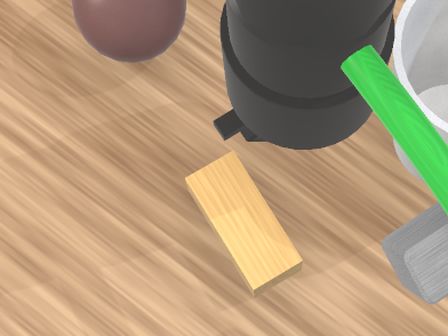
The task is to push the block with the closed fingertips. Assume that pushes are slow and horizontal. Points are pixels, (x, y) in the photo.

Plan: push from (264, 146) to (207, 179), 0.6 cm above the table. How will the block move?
It slides, and turns counterclockwise by about 40° (seen from above).
